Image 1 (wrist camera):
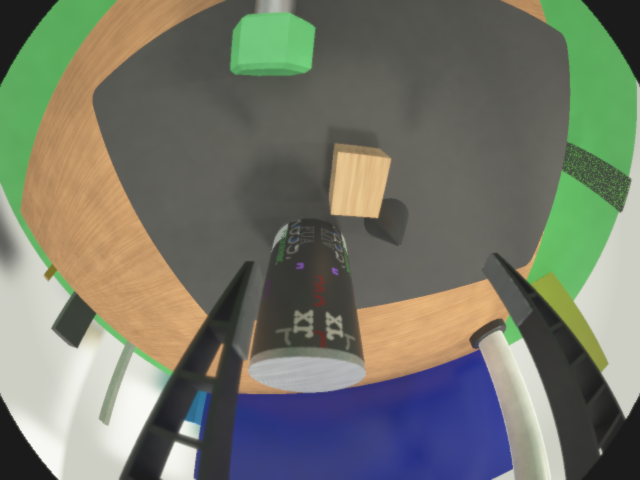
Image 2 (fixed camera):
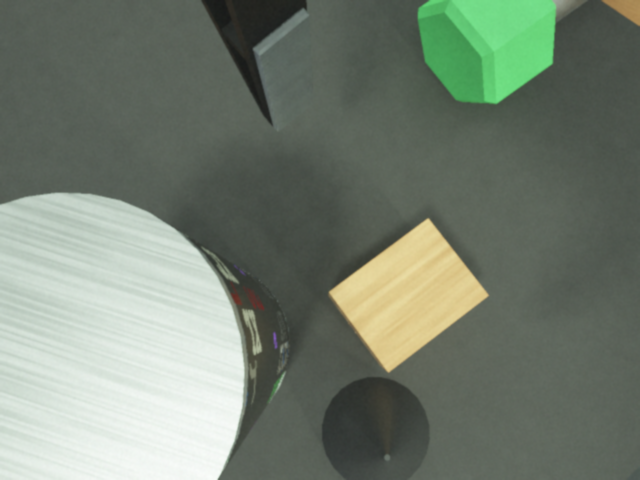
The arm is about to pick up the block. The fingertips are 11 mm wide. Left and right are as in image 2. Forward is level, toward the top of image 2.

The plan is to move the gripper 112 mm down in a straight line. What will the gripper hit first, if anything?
The table
